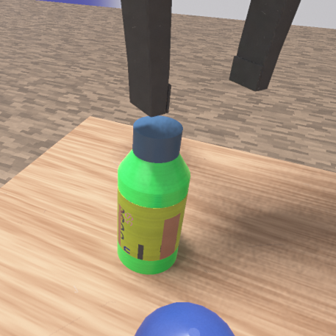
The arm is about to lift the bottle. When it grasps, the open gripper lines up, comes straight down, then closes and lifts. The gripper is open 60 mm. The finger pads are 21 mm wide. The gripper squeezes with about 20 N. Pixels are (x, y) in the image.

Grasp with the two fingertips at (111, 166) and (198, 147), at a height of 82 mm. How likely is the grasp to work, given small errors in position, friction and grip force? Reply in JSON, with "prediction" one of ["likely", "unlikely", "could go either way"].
{"prediction": "likely"}
